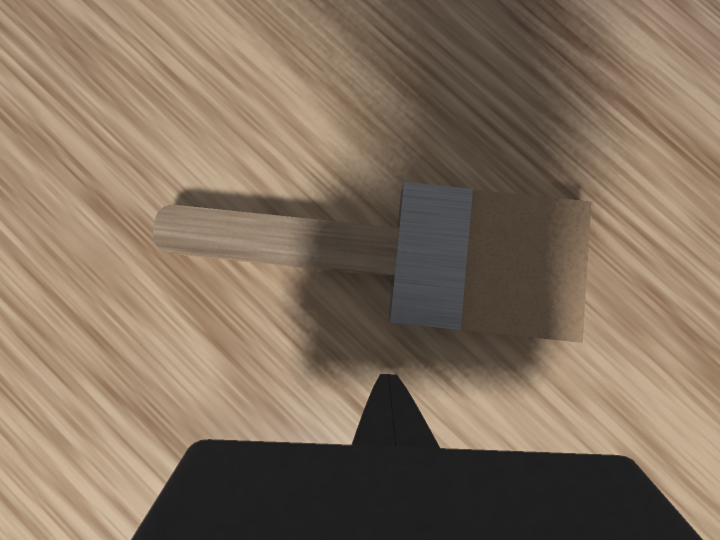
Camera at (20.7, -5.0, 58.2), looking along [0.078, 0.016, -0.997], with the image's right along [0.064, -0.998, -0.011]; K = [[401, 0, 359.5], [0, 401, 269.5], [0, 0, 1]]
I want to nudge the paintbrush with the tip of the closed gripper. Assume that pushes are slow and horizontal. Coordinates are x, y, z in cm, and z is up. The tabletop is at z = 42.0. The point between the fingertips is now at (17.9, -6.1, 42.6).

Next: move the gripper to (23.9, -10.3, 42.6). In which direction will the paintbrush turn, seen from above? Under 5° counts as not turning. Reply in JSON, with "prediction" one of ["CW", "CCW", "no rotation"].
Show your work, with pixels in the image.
The push goes from (388, 378) to (504, 229).
In the image, it goes mostly up.
The center of mass is at (412, 255).
The push's line passes right of the center of mass.
Pushing up, right of the center of mass, turns it counterclockwise.
Answer: {"prediction": "CCW"}

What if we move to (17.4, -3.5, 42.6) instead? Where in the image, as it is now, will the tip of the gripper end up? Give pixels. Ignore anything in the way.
(318, 386)

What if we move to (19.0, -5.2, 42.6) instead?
(365, 347)
